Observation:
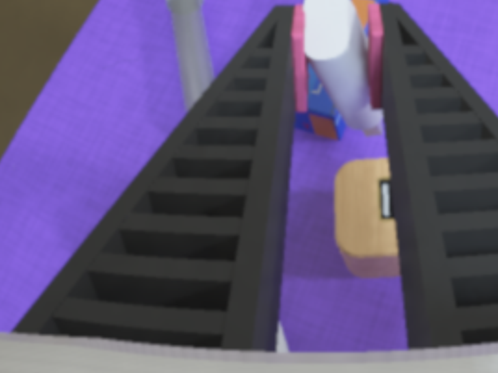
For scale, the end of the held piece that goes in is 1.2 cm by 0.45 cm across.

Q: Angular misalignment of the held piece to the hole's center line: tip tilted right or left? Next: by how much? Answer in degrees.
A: 9° right
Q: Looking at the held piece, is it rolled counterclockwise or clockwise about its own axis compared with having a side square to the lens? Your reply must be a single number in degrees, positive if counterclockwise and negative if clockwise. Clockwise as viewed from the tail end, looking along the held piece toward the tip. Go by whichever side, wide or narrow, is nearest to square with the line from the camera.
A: -21
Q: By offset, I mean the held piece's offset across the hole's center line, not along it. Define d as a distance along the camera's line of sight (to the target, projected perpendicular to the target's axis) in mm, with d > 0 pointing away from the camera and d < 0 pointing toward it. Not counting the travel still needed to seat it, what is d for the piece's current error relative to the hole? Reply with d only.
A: 13
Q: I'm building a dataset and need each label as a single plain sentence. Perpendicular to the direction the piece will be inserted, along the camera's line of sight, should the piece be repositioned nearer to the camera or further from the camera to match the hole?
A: It should be repositioned nearer to the camera.
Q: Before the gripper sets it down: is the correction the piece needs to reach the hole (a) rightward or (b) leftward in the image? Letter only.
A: a
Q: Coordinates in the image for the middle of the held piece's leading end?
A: (373, 115)
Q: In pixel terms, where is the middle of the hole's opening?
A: (388, 198)
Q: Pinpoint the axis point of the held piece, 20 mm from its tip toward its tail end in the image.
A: (355, 80)
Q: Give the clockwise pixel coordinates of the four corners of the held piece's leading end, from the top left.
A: (363, 96), (380, 93), (382, 135), (365, 137)
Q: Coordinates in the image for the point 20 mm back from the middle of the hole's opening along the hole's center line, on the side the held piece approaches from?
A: (386, 175)
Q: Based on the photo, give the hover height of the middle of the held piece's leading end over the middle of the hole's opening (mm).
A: 31
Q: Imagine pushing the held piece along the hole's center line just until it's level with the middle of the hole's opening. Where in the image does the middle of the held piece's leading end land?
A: (378, 159)
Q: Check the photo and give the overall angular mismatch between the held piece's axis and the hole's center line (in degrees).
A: 9
